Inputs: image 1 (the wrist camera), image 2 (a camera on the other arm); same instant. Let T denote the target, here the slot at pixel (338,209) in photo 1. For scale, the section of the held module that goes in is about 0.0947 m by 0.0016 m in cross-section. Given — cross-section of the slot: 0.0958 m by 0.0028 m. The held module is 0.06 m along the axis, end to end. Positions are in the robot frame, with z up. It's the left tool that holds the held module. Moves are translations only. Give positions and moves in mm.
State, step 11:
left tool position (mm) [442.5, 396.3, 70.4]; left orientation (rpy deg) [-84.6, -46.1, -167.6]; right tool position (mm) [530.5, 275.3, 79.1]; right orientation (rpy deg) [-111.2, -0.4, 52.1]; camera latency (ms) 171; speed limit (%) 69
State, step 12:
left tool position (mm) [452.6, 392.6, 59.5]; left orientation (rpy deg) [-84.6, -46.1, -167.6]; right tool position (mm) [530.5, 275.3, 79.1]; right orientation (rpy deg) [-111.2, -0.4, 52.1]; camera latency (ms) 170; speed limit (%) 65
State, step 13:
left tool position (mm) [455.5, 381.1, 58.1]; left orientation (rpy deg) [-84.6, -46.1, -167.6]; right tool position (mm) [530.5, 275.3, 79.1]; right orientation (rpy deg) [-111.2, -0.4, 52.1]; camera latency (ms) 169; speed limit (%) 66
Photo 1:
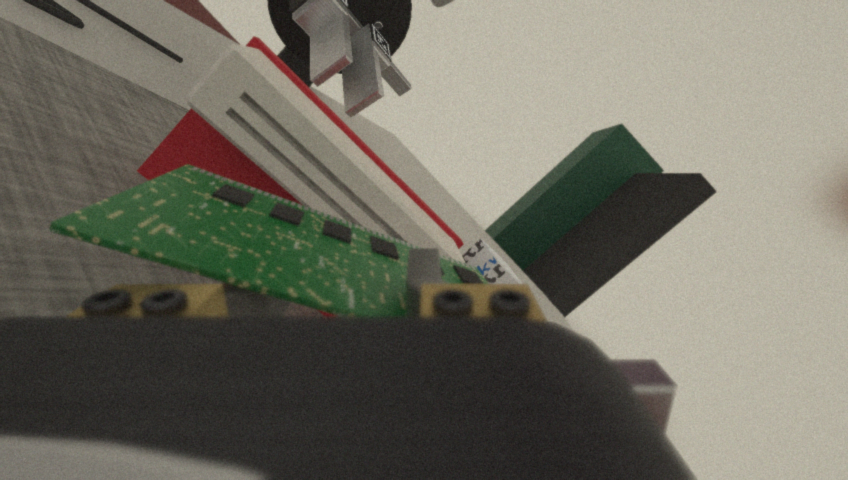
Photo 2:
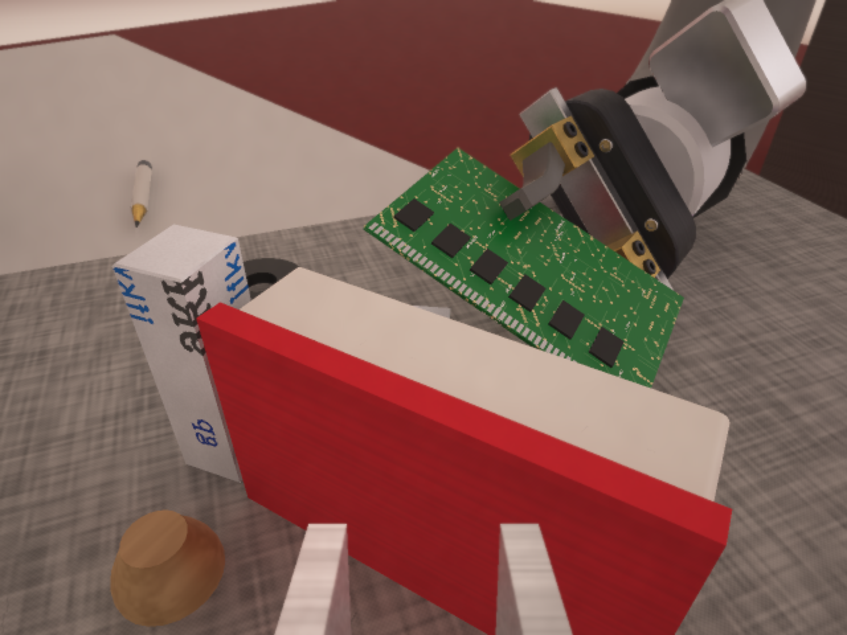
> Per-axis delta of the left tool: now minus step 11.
[13.0, -15.2, -12.3]
